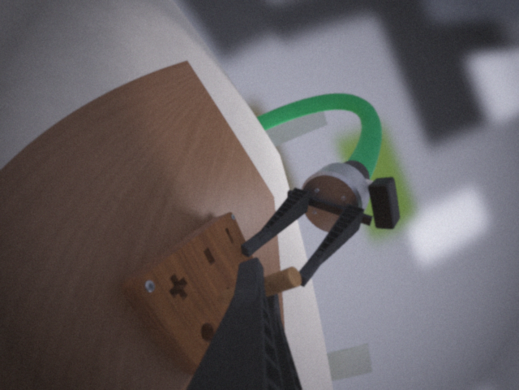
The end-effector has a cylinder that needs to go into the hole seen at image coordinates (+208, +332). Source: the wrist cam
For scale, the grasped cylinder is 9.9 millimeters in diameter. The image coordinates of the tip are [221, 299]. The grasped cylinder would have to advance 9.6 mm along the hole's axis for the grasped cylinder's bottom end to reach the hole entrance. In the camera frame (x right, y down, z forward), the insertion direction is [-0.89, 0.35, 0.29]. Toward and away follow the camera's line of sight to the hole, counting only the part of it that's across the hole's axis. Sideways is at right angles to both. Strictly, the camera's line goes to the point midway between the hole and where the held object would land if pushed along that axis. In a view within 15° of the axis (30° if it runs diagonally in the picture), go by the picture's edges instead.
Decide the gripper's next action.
Swing the cylinder's rear end 2.5 degrees down in the image and 17.5 degrees away from the camera, pivoting on its tip. Shift the cylinder 1.97 cm down in the image and 0.46 cm towards the camera. Then guide it straight in.
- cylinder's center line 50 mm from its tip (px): [288, 278]
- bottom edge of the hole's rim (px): [209, 341]
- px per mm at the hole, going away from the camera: 1.1
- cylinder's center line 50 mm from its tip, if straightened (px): [302, 283]
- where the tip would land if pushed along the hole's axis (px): [209, 301]
